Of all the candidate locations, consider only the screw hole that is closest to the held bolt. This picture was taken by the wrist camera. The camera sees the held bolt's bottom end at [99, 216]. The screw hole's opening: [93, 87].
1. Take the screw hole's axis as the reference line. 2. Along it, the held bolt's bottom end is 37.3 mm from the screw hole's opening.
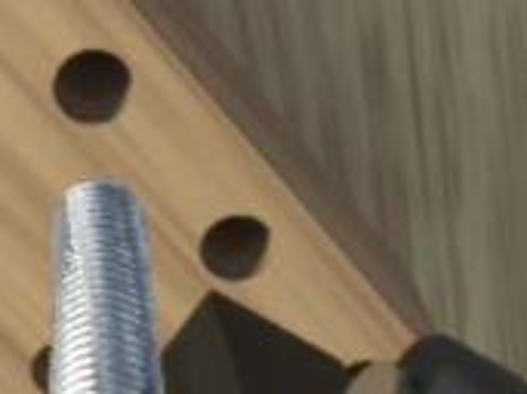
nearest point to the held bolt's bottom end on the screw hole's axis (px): [98, 216]
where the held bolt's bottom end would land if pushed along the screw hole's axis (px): [93, 87]
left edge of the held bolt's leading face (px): [54, 218]
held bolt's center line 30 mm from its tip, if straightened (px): [105, 368]
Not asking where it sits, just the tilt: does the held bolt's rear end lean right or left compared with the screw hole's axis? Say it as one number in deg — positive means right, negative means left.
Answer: 0
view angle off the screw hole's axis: 22°
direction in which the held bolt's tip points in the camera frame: [0.00, -0.53, 0.85]
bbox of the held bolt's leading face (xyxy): [54, 176, 143, 255]
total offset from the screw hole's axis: 0 mm
